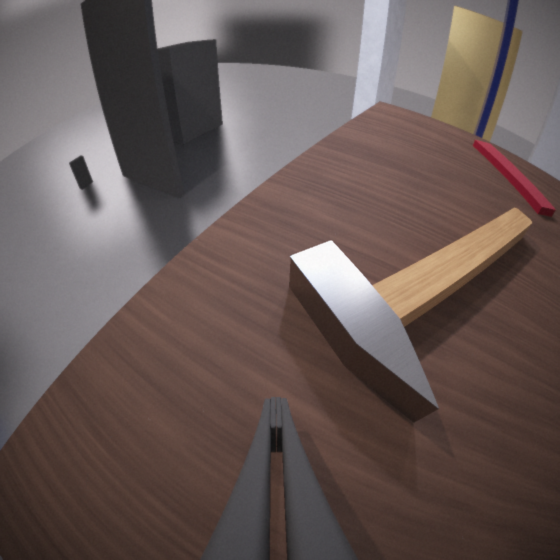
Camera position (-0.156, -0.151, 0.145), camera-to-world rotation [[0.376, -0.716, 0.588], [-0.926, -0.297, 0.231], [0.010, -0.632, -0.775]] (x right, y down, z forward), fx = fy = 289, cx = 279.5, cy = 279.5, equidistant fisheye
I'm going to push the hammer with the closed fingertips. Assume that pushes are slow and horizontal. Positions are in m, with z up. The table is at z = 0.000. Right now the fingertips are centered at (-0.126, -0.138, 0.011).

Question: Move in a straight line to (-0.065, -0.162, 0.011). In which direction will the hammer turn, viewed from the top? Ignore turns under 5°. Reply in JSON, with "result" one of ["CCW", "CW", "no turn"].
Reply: {"result": "no turn"}
